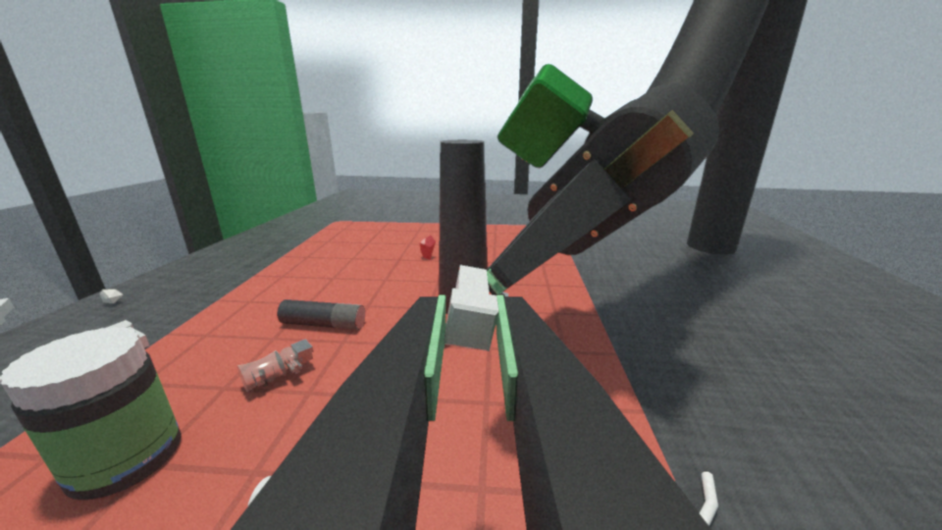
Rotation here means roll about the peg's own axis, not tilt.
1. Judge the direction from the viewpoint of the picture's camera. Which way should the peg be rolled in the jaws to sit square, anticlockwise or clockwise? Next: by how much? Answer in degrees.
11° anticlockwise
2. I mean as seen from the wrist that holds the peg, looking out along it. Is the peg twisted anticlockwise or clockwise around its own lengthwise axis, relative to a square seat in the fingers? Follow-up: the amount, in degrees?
11° clockwise
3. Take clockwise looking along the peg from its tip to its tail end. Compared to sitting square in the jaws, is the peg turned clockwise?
no
